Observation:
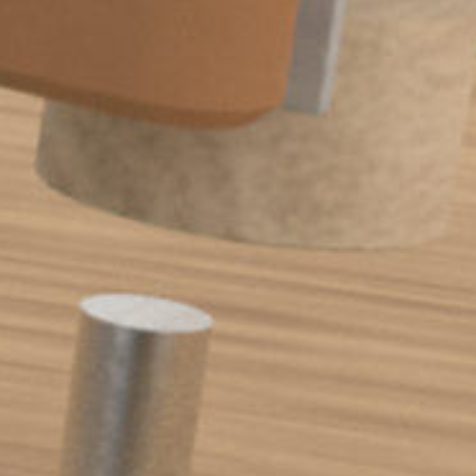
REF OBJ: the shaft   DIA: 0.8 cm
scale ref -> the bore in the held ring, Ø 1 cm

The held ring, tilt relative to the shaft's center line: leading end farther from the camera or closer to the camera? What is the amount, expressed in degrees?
closer, 1 deg
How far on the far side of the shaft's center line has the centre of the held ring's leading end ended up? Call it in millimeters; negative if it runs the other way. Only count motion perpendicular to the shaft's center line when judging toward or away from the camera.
-2.9
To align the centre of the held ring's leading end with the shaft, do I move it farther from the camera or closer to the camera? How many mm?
farther, 2.9 mm
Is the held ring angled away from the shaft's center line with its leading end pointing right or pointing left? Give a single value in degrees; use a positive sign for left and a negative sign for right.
1
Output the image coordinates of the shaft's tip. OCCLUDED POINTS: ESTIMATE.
(146, 312)
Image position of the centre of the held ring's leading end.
(240, 199)
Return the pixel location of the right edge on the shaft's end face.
(212, 322)
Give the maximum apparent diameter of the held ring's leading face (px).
415 px
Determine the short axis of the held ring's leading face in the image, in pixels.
83 px
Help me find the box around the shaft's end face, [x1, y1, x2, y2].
[80, 294, 212, 331]
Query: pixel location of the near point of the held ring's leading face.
(235, 243)
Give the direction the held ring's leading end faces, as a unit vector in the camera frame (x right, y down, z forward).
[-0.13, 0.95, 0.29]
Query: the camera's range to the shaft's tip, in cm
28.1 cm
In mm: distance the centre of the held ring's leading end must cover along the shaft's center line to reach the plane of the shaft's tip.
8.3 mm
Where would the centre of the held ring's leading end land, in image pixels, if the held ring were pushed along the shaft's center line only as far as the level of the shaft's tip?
(220, 335)
